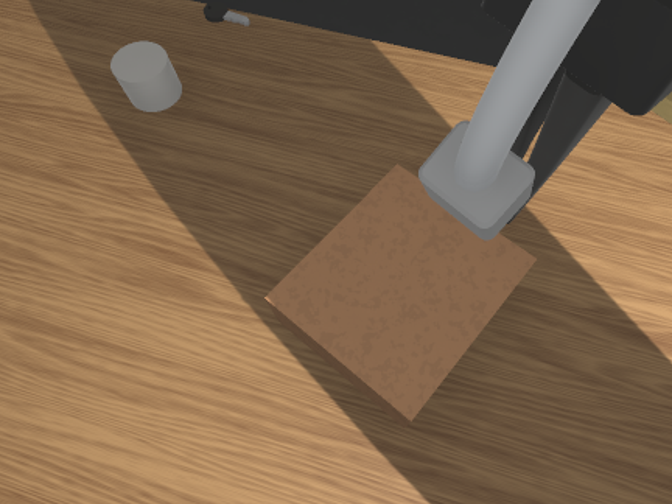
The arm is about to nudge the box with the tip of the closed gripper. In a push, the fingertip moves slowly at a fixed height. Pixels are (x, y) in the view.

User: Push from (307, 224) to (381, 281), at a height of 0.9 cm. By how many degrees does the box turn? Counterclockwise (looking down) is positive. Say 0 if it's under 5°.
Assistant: 0
